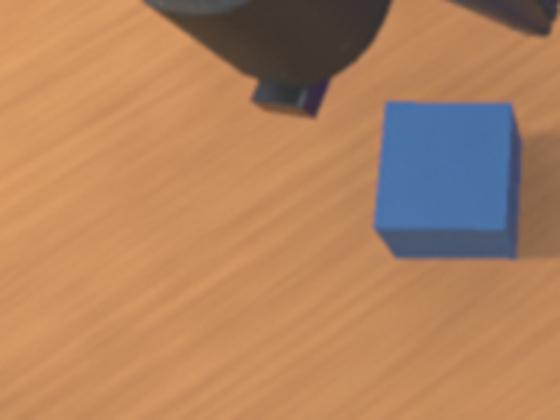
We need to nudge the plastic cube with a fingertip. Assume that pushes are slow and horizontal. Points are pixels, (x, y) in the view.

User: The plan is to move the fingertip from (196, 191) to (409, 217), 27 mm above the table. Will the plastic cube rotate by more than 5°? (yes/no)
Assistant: yes
